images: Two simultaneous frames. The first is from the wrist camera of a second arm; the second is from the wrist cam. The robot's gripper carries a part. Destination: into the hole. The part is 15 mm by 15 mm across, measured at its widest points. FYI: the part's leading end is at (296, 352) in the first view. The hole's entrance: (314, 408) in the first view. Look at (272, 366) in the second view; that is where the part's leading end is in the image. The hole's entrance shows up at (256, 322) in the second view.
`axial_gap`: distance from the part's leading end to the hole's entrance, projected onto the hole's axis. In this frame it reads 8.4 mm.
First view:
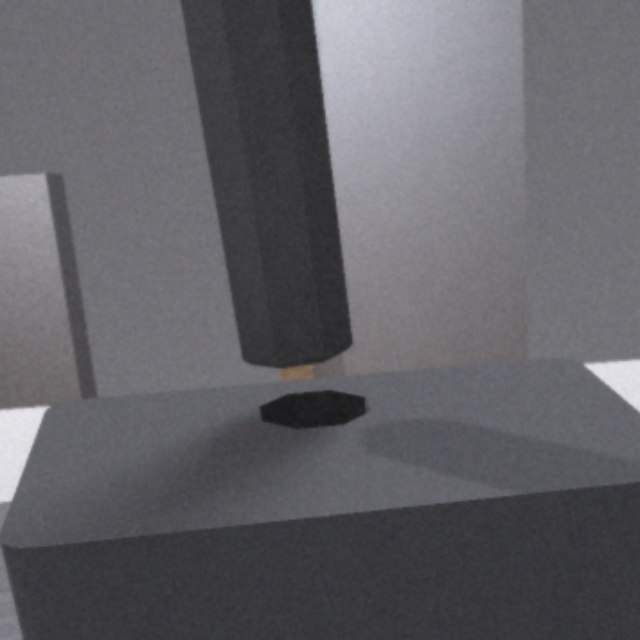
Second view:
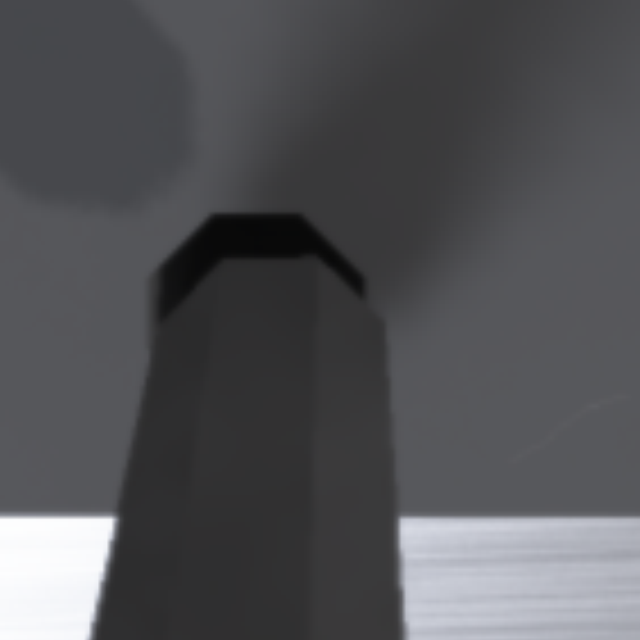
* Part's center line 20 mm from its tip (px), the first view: (274, 201)
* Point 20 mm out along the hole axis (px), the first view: (304, 265)
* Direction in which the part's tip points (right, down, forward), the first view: [0.10, 0.88, 0.47]
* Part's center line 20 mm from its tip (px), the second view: (263, 496)
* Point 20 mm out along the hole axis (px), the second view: (224, 438)
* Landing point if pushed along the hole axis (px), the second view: (283, 321)
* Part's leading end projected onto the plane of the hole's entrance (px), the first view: (301, 410)
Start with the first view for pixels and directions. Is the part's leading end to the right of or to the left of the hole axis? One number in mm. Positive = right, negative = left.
-2
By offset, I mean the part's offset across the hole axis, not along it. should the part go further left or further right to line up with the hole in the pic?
further right
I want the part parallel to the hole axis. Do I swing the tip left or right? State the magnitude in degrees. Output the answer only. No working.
3.7 deg left
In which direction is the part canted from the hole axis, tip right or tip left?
Right
